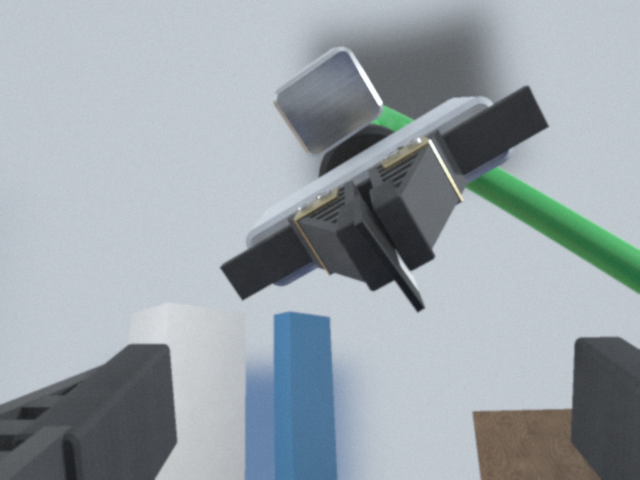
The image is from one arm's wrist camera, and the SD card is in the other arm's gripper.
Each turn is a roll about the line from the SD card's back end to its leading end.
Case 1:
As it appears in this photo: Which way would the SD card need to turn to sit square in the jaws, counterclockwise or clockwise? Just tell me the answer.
clockwise
